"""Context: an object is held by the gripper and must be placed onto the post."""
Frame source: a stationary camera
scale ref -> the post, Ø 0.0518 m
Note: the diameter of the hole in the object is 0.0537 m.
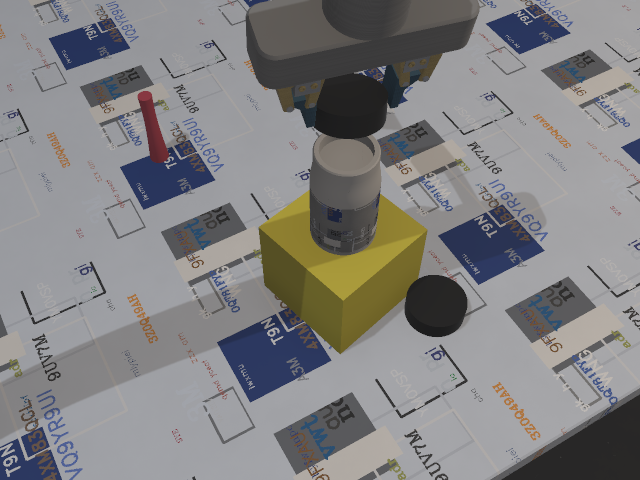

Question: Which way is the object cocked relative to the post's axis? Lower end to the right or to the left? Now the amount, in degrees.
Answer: 0 degrees
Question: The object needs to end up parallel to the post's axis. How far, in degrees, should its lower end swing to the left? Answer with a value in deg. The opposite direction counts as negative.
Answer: 0
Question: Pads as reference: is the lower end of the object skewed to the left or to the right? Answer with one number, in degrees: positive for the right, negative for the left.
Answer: -4
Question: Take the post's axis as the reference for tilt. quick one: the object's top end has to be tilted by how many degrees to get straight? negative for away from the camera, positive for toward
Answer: +10°
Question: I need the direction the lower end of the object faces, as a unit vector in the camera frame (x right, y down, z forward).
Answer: [-0.01, 0.72, 0.69]
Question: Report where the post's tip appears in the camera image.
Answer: (346, 149)
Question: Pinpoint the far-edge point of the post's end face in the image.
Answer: (347, 126)
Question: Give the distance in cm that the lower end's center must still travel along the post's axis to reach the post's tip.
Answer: 3.28 cm
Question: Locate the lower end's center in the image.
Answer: (347, 116)
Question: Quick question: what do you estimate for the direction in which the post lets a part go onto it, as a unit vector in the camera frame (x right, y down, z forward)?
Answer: [0.00, 0.59, 0.81]
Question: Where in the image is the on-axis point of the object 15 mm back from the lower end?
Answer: (347, 98)
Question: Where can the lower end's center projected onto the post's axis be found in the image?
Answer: (348, 118)
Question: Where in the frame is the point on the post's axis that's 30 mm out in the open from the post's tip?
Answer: (348, 121)
